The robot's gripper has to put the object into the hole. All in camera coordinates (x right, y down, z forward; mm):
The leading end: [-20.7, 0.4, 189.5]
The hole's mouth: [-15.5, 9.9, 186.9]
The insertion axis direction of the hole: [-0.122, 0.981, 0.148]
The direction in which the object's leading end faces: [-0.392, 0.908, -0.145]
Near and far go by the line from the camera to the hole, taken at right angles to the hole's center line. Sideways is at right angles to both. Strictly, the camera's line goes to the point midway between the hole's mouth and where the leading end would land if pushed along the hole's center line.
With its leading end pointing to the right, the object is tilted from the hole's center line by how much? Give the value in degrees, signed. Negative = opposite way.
-18
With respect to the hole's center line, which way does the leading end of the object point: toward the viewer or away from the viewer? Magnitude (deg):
Toward, 16°
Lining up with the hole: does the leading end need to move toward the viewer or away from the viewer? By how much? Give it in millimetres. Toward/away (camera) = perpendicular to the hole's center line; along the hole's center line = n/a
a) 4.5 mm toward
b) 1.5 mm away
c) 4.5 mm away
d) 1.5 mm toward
a
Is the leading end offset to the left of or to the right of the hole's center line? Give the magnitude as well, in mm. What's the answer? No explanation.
Left, 6.0 mm
